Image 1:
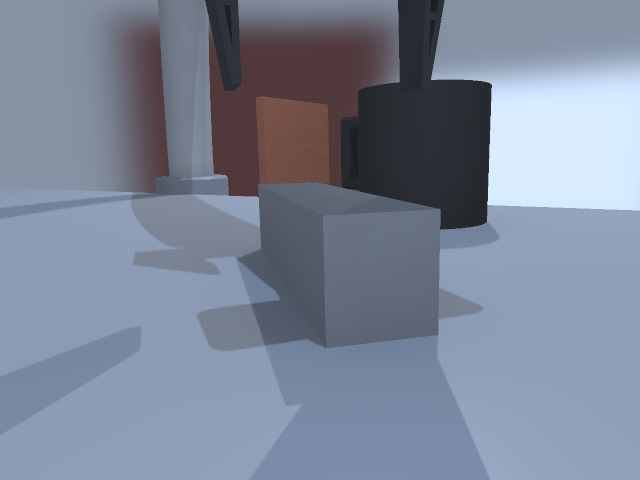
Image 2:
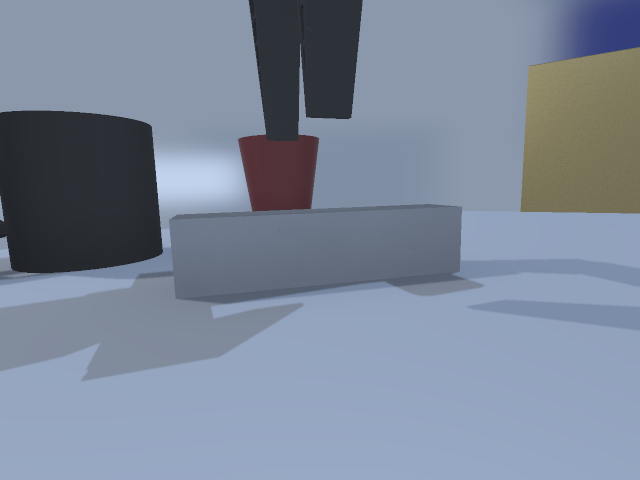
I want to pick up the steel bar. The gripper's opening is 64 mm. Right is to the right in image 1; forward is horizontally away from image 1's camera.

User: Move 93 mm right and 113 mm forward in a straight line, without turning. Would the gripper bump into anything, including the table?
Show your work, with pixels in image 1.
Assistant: Path of the gripper's tip: [328, 89] to [485, 111]
Height above the table: 66 mm to 66 mm
After 127 mm, a finger hits the mug at [412, 81].
Answer: Yes
